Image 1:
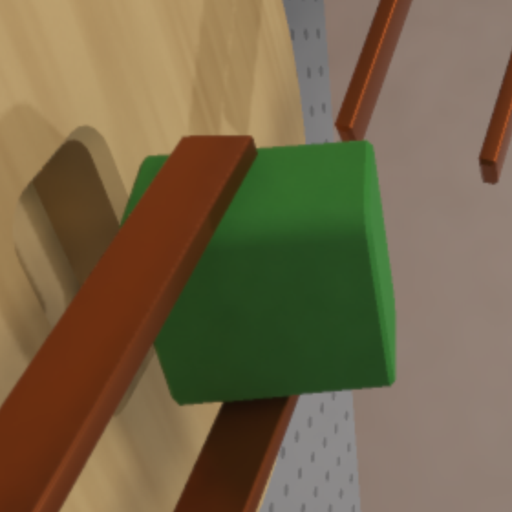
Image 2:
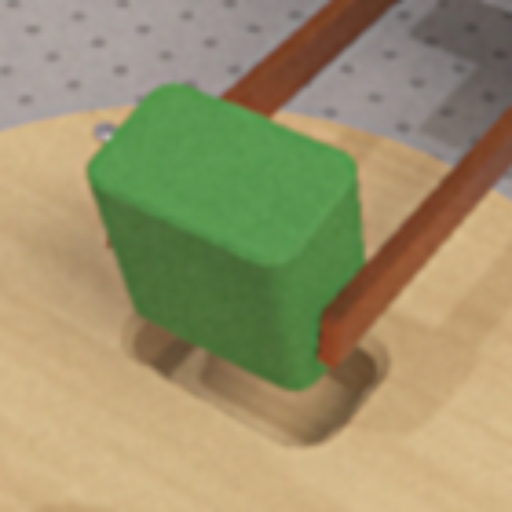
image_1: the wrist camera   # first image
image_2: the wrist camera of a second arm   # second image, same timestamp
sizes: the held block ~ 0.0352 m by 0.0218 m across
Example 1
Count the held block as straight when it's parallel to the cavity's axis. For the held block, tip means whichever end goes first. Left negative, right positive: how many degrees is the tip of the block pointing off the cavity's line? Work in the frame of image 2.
9°
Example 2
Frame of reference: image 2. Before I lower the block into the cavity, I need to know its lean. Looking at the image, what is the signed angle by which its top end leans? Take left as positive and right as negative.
9°
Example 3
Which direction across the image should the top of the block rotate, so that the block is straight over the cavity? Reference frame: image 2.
Right
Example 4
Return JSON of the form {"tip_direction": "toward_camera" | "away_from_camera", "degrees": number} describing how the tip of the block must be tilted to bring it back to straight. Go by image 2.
{"tip_direction": "toward_camera", "degrees": 8}
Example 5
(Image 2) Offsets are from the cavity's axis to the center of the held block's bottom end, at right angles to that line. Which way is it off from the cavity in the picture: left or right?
Left
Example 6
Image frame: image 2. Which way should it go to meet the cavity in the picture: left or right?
Right
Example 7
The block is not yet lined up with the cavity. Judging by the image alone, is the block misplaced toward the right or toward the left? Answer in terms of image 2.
Toward the left
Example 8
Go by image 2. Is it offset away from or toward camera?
Away
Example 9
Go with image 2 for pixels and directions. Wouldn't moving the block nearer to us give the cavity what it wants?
Yes
